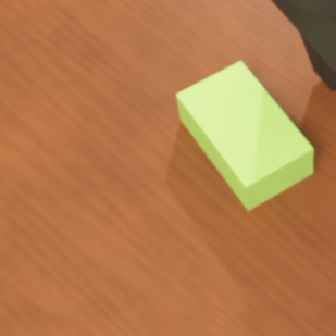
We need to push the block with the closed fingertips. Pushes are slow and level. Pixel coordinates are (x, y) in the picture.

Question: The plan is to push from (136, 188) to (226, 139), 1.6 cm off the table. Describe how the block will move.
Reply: It slides along with almost no turn.
